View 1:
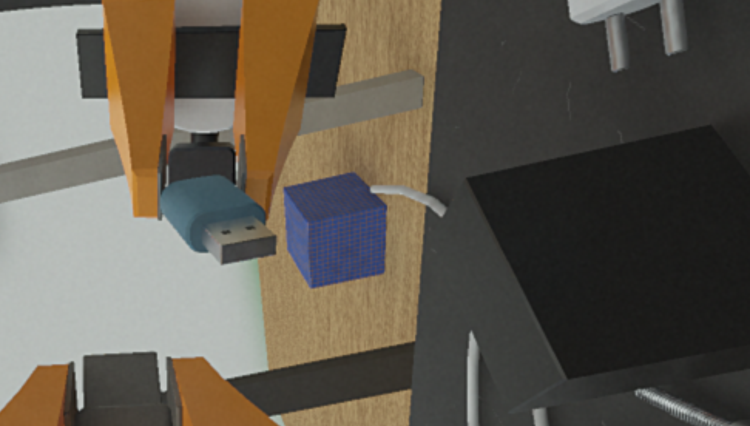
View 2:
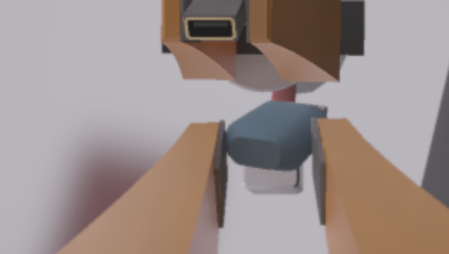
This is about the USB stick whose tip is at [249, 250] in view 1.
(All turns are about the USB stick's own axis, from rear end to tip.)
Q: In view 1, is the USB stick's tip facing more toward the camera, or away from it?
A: toward
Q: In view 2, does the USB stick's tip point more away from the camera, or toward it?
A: away
